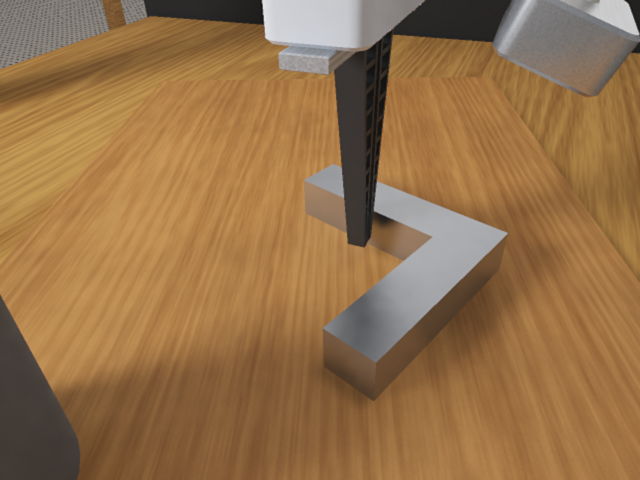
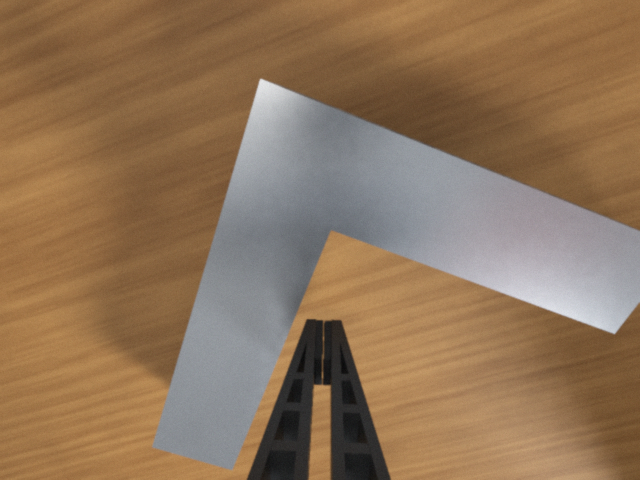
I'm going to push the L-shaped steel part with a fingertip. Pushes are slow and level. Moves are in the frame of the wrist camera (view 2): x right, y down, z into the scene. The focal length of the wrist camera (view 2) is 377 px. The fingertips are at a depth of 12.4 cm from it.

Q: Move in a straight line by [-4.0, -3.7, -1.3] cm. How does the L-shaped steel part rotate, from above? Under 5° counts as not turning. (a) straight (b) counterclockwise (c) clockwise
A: c

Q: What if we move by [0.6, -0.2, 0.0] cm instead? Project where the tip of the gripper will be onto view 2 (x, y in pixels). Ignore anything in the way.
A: [342, 325]
